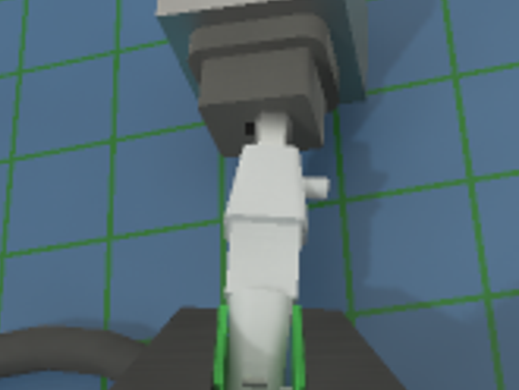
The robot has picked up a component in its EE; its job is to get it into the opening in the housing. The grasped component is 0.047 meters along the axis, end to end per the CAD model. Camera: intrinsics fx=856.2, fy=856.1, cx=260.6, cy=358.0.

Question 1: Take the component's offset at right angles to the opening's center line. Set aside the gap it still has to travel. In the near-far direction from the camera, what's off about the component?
It's too near the camera.

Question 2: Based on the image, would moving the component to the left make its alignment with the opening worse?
No

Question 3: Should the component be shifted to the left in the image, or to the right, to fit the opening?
It should be shifted to the left.
